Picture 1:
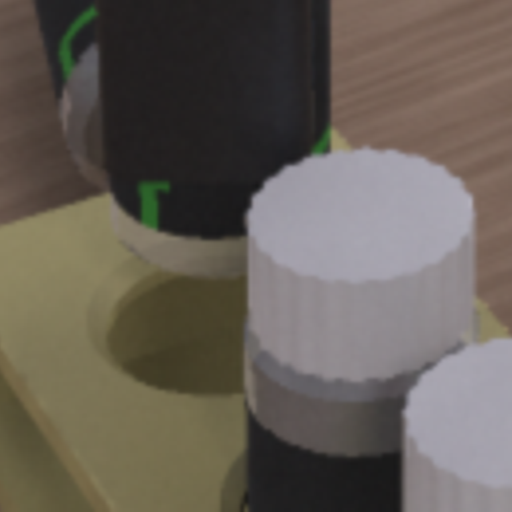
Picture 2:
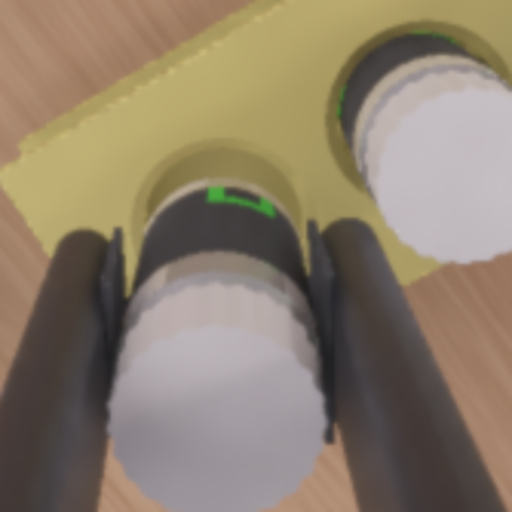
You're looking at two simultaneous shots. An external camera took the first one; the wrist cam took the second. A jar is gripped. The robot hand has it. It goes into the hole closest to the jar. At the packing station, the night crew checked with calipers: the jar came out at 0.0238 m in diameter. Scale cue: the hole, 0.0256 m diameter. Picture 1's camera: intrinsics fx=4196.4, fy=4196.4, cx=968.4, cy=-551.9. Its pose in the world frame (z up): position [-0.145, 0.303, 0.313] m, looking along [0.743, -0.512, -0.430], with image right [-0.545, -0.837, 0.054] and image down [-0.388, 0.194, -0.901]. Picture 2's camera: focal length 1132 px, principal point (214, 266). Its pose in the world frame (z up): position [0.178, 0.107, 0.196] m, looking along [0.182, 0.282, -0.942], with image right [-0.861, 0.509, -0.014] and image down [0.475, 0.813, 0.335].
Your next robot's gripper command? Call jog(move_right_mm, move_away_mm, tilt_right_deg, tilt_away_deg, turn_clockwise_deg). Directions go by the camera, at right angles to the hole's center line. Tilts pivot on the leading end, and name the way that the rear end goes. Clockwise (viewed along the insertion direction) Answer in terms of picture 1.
jog(-0.2, -0.1, 0, 0, 0)
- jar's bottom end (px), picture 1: (222, 223)
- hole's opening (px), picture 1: (223, 310)
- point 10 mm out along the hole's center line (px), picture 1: (221, 236)
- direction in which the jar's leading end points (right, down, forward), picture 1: [-0.05, 0.90, 0.43]
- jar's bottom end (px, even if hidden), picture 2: (221, 251)
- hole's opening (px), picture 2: (223, 228)
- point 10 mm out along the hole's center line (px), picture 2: (222, 248)
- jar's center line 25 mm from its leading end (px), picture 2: (219, 313)
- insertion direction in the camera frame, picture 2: [0.01, -0.34, 0.94]
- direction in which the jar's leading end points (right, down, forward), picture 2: [0.02, -0.33, 0.94]
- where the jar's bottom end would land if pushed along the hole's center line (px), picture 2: (222, 228)
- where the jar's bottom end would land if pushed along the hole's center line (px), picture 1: (224, 309)
